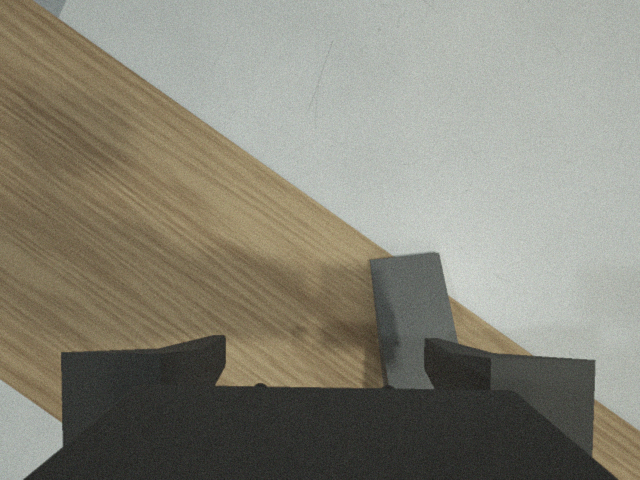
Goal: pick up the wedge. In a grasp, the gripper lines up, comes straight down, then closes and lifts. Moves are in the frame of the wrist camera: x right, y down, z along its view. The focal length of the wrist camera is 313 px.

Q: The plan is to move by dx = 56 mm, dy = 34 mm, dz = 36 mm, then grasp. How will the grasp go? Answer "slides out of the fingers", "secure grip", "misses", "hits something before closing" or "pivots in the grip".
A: secure grip
